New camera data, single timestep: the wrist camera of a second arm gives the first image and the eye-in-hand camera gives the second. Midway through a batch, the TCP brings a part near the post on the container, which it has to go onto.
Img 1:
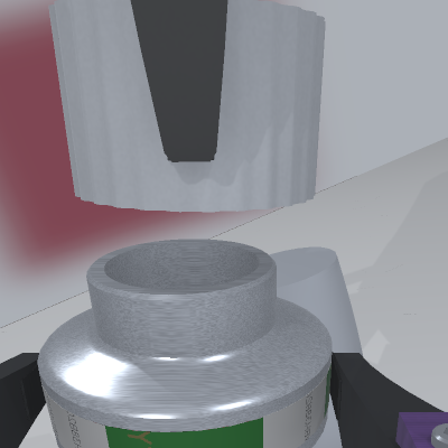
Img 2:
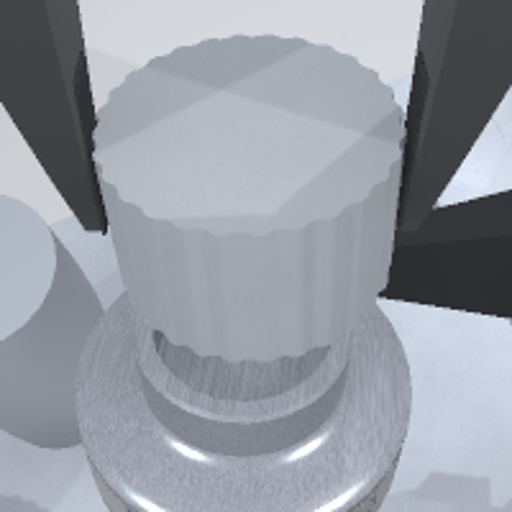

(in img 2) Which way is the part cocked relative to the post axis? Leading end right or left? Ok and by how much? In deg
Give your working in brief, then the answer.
Leading end at [255, 250]
20 mm back along its center line: [250, 168]
If it were straight, that would be at [255, 171]
The difference has a component of 5.1 px left
At about 6.11 px/mm, that's 5.1 / 6.11 = 0.8 mm
Its tail end leans asin(0.8 / 20) = 2° that way, so its leading end points right
Answer: Right, 2°
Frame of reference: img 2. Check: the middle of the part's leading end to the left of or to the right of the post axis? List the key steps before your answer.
Leading end at [255, 250], post at [242, 321]
Gap along the axis ≈ 15.7 mm
Pushed straight on, it lands at [254, 302]
Its miss has a component of 12.1 px right
Scale that way ≈ 5.18 px/mm
Offset = 12.1 / 5.18 = 2.3 mm
Answer: Right
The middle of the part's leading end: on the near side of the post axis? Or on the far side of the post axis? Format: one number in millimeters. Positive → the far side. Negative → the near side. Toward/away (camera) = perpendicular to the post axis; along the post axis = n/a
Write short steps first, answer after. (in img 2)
Img 2: leading end at [255, 250], post at [242, 321]
Img 1: leading end at [198, 191], post at [183, 262]
Let g be the gap along the axis, d the offset away from img 2's camera, and s the offset to the right in img 2
s ≈ 2.3 mm
In img 2 it looks 12.6 mm out along the axis: 0.58 g + 0.81 d - 0.01 s = 12.6
In img 1 it looks 14.2 mm out along the axis: 0.96 g - 0.01 d - 0.29 s = 14.2
Solving: g = 15.5 mm, d = 4.5 mm
Answer: 4.5
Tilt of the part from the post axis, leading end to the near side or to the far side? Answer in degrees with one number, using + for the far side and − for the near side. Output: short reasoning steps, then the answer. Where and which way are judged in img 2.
If it were straight, the part would be seen about 40° from end-on
It's seen about 42° from end-on
Its tail end leans 42 - 40 = 2° to the far side, so its leading end points to the near side
Answer: -2
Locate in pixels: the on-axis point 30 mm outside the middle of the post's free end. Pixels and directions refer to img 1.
[170, 114]
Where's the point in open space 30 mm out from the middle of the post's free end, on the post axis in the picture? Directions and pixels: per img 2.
[241, 214]
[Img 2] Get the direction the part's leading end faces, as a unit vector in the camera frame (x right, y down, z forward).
[0.04, 0.70, 0.71]
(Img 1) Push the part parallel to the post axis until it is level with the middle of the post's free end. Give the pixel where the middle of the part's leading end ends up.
[202, 265]
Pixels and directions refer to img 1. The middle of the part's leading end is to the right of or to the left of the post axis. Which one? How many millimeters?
Right, 4.3 mm
